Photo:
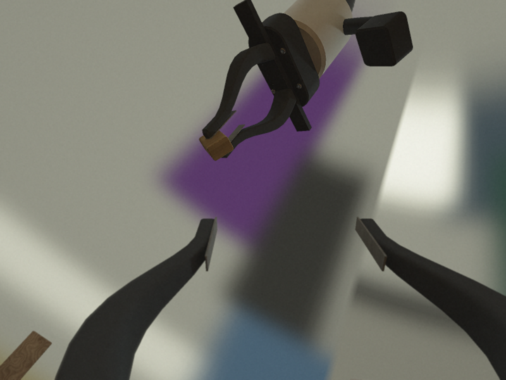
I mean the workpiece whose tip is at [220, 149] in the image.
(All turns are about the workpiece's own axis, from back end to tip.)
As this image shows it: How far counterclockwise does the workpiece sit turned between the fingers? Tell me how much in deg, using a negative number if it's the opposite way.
-5
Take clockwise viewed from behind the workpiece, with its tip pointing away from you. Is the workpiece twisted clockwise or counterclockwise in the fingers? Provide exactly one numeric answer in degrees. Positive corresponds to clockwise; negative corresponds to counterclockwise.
-5
